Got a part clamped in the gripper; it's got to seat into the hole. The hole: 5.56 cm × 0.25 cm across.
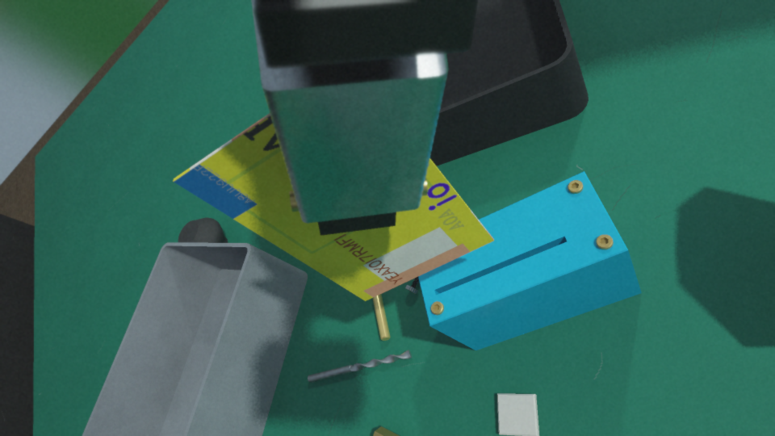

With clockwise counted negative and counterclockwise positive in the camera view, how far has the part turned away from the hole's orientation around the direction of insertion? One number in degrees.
+2°
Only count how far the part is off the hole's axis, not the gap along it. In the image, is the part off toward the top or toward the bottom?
Bottom
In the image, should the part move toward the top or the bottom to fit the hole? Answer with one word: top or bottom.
top
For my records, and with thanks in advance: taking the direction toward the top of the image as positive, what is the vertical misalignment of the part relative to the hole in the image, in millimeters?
-6.5 mm
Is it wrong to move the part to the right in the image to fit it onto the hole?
No
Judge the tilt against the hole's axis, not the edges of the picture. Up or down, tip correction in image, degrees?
Up 4°
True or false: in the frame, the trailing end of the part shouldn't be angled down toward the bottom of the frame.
False
